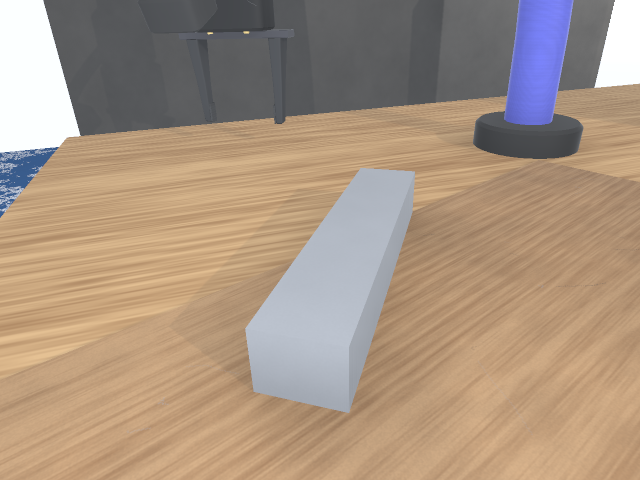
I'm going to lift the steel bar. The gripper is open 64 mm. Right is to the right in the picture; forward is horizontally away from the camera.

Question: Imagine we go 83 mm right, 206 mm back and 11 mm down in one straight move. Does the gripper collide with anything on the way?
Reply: Yes.
